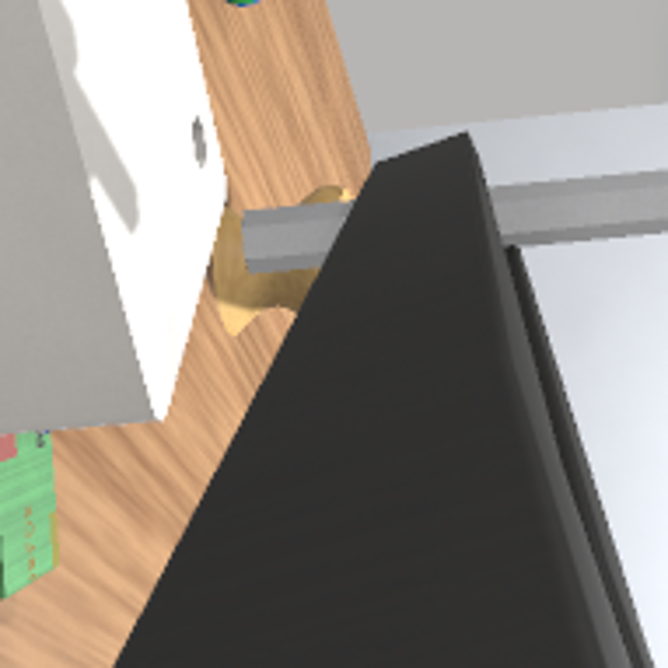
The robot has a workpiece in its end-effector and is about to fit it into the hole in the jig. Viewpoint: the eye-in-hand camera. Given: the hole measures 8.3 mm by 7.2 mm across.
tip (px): [245, 242]
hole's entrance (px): [199, 142]
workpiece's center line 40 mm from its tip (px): [576, 210]
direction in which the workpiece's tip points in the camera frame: [-0.99, 0.10, -0.05]
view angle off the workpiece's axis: 84 deg
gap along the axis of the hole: 1.05 cm
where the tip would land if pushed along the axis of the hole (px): [159, 250]
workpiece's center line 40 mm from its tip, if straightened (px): [579, 210]
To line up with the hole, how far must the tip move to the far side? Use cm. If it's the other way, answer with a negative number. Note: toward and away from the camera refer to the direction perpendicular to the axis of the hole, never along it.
2.57
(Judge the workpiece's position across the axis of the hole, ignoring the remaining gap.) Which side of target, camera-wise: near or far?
Near.
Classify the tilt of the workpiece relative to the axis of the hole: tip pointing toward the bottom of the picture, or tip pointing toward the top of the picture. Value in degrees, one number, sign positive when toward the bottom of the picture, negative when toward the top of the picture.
0
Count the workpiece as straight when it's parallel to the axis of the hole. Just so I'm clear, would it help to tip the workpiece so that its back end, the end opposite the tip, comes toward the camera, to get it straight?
Yes
